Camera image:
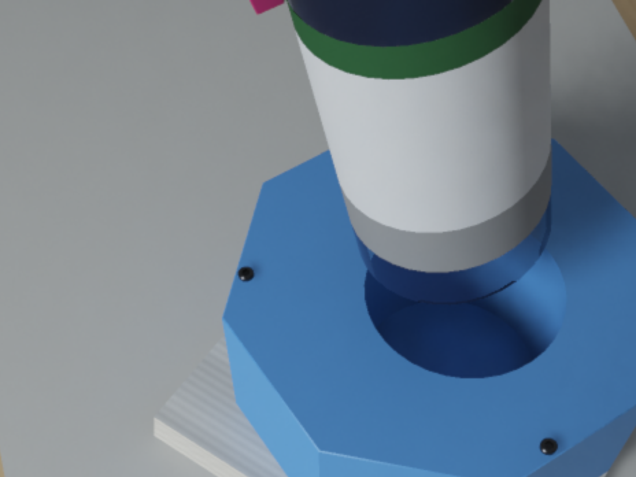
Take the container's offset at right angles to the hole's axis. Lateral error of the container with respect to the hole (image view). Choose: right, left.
Left
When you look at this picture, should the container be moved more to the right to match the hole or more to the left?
right
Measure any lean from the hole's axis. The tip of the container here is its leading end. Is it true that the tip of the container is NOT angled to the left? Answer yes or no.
yes
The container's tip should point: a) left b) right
a
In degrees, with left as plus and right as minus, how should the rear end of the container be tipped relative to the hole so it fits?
-12°
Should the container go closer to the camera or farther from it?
Closer
